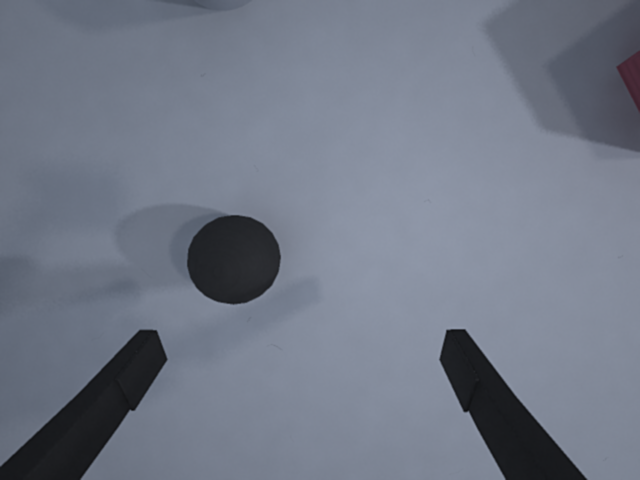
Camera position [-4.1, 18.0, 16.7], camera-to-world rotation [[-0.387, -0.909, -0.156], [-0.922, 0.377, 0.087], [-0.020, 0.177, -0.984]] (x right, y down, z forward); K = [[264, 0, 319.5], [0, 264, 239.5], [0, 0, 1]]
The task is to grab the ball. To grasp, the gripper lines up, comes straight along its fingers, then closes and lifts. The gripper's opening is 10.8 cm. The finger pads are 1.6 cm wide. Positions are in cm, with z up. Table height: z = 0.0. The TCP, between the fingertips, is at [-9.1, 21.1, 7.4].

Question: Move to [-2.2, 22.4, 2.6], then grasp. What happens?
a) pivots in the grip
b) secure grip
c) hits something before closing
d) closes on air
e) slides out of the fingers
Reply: d

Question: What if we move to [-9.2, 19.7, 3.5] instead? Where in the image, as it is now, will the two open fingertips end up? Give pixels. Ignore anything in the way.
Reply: [230, 296] and [436, 295]

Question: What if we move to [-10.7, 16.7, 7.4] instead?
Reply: [281, 340] and [567, 340]
